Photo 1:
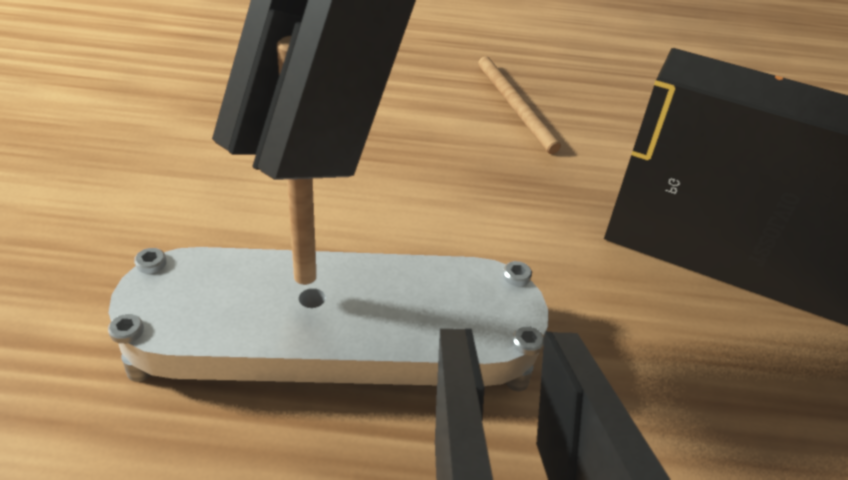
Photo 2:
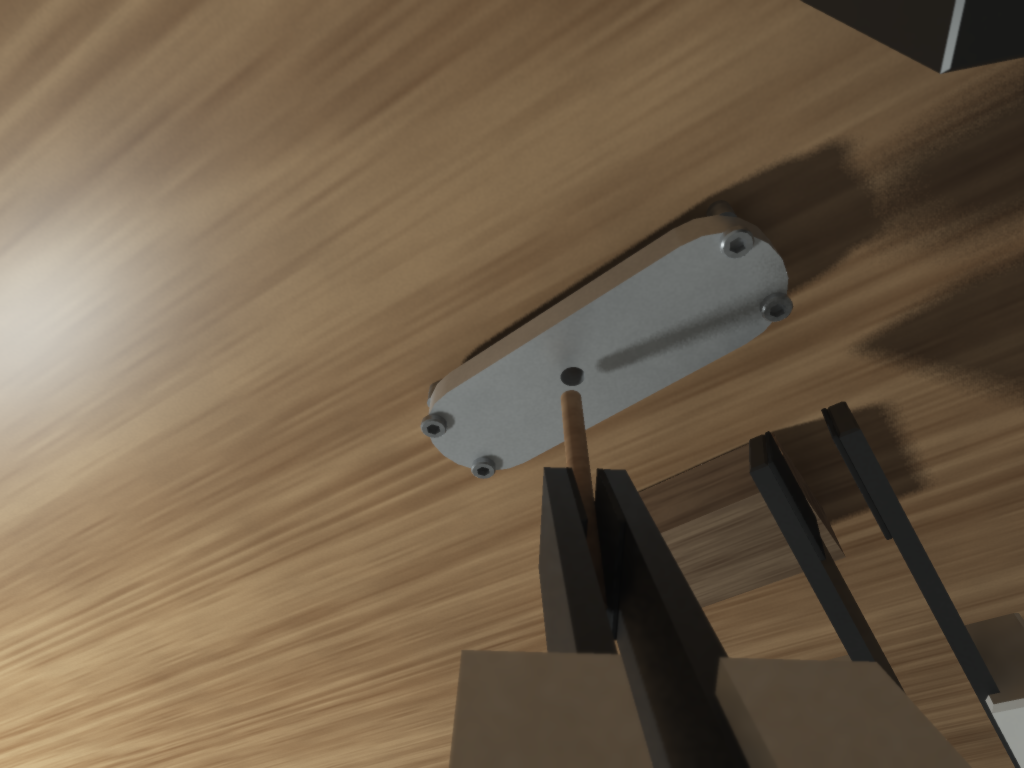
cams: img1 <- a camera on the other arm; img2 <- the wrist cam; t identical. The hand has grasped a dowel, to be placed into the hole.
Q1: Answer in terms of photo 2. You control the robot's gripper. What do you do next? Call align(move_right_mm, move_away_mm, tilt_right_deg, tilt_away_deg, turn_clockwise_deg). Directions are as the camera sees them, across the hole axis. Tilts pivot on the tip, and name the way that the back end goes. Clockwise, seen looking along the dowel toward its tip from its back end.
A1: align(0.9, -0.7, 0, 0, 0)
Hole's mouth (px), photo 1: (312, 298)
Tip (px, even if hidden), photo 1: (305, 278)
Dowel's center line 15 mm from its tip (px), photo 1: (302, 222)
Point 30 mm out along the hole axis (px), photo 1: (306, 185)
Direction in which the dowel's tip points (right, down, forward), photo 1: [-0.07, 0.73, 0.68]
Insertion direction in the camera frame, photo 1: [-0.07, 0.73, 0.68]
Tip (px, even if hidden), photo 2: (570, 396)
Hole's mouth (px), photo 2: (572, 376)
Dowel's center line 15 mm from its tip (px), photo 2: (575, 444)
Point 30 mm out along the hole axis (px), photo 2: (584, 475)
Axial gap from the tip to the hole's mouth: 6 mm
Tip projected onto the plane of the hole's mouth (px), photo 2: (568, 379)
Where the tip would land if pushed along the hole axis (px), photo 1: (306, 298)
